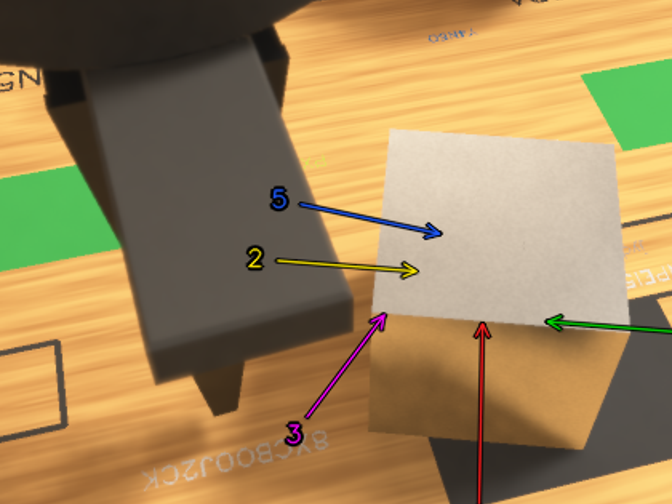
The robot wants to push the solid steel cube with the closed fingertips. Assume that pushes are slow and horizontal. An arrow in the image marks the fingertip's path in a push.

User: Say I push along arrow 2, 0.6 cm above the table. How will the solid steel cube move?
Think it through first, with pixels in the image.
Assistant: The push goes from [277, 260] to [416, 271].
In the image, it goes mostly right.
The center of mass is at [487, 291]. Projected to the push's height, it's at [479, 335].
The push's line passes above the center of mass.
Pushing right, above the center of mass, turns it clockwise.
Answer: It slides, and turns clockwise by about 15° (seen from above).
